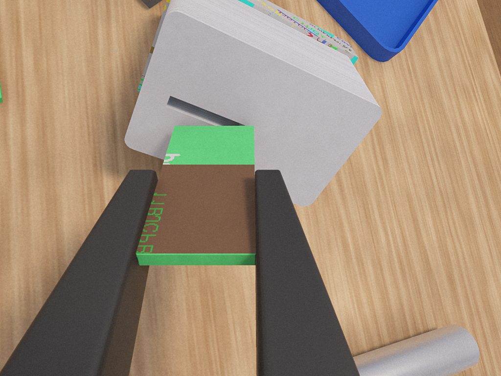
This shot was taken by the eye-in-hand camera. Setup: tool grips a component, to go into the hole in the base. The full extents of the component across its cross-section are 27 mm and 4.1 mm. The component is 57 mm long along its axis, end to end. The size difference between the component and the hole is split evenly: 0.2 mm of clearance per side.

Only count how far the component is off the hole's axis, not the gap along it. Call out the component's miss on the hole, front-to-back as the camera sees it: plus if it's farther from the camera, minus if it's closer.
+3.7 mm

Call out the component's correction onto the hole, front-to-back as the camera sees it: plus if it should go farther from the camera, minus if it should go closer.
-3.7 mm

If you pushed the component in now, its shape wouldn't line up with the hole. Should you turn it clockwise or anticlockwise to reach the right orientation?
Turn it clockwise.

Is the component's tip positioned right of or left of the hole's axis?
Right

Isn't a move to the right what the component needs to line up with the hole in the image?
No
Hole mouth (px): [206, 116]
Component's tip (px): [214, 130]
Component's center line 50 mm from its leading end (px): [199, 236]
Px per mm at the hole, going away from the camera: 2.6
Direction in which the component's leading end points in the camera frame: [0.00, -0.63, 0.78]
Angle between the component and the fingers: 9°
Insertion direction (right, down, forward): [-0.06, -0.65, 0.76]
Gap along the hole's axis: 2.9 mm
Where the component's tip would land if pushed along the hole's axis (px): [214, 126]
